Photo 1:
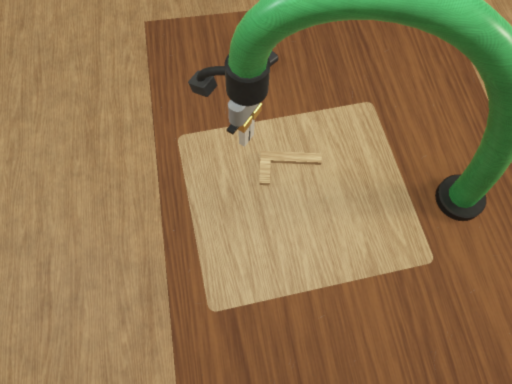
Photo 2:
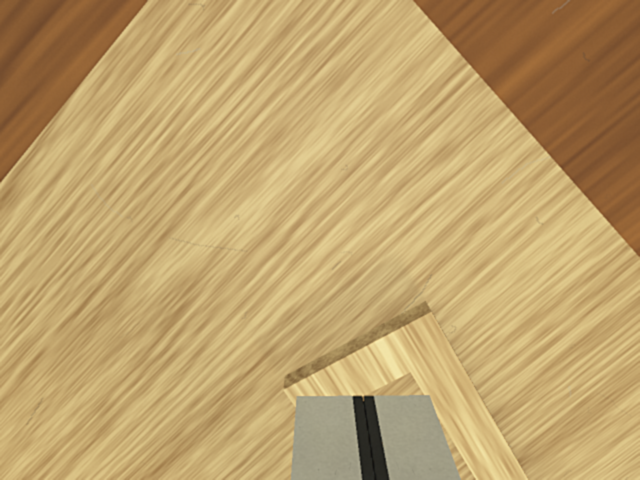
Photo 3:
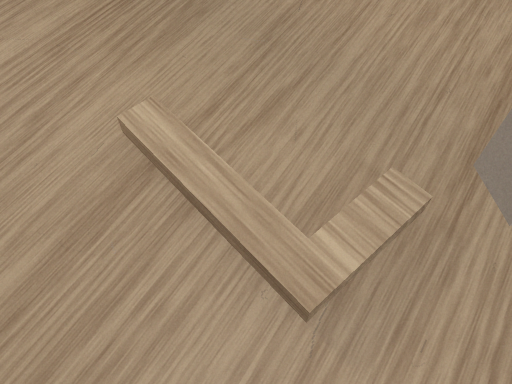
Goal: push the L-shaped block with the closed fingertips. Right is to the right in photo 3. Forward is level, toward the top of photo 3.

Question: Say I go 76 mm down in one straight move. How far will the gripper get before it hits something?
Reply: All the way
